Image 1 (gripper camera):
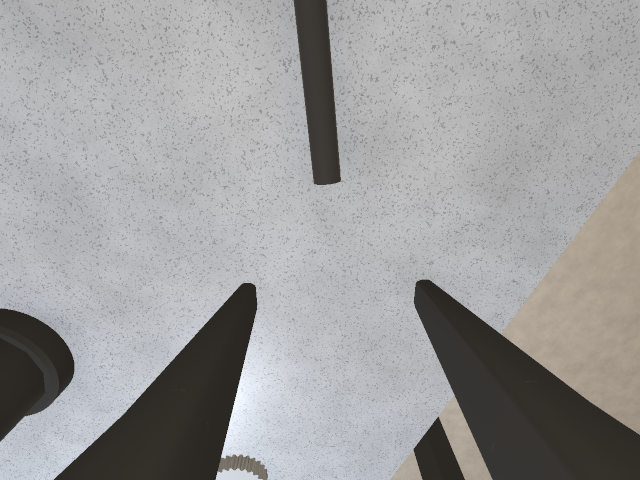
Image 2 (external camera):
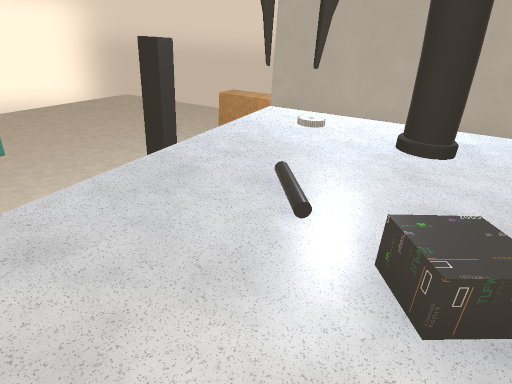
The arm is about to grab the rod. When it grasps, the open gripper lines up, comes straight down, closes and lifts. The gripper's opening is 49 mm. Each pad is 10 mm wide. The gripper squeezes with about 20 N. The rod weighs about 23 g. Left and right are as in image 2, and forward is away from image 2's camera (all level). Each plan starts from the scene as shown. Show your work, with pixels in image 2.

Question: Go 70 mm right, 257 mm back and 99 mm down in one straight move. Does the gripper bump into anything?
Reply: Path of the gripper's tip: (291, 67) to (453, 311)
Height above the table: 123 mm to 24 mm
After 230 mm, a finger hits the box at (438, 229).
Answer: Yes.

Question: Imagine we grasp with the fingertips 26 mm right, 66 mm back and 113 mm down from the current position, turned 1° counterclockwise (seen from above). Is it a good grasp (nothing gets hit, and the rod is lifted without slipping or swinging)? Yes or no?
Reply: Open fingertips: (288, 185) and (333, 186)
Their height above the table: 9 mm
Way in: a finger hits the rod at (289, 177).
Answer: No

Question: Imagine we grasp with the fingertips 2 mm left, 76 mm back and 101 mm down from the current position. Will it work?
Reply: Open fingertips: (262, 176) and (310, 179)
Their height above the table: 21 mm
Way in: clear.
Between the pads: nothing. They close 4 mm short of it.
Answer: No.
